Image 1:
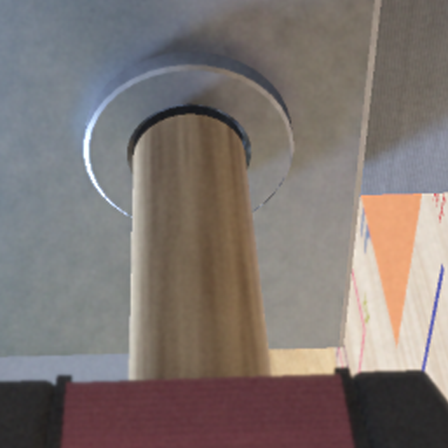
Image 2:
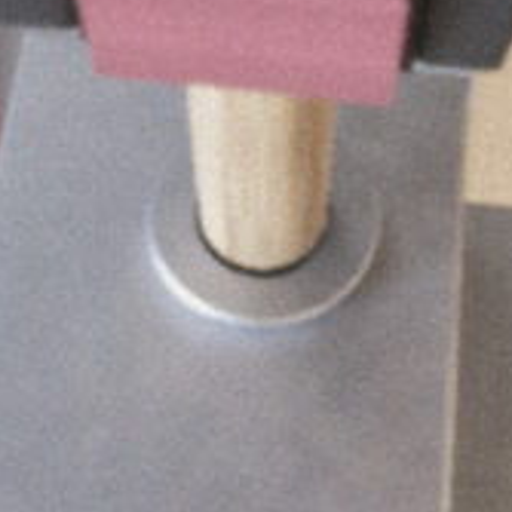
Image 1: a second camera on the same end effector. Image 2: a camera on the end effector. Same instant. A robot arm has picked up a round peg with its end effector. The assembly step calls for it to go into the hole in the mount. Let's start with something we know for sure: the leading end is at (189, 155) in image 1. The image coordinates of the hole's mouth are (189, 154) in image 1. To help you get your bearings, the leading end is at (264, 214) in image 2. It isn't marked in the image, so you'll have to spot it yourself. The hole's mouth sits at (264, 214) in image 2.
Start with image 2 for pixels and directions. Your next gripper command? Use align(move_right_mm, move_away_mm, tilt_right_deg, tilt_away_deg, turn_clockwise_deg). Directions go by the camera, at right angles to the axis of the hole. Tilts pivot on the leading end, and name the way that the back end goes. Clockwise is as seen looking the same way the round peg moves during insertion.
align(0.0, 0.0, 0, 0, 0)
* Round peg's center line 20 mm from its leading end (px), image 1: (195, 290)
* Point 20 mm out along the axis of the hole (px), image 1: (194, 289)
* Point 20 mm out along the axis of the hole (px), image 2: (261, 109)
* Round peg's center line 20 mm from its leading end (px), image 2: (262, 107)
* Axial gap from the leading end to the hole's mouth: 0.0002 m
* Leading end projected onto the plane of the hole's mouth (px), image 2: (264, 214)
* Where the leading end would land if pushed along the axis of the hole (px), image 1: (189, 154)
